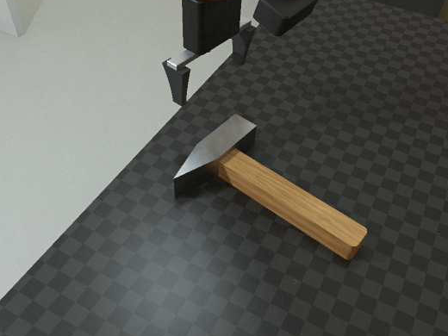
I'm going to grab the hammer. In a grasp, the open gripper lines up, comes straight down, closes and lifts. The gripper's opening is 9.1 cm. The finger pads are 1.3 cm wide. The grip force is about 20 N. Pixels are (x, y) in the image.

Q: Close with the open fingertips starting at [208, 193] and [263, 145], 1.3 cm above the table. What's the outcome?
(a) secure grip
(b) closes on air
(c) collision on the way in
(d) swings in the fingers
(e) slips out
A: a
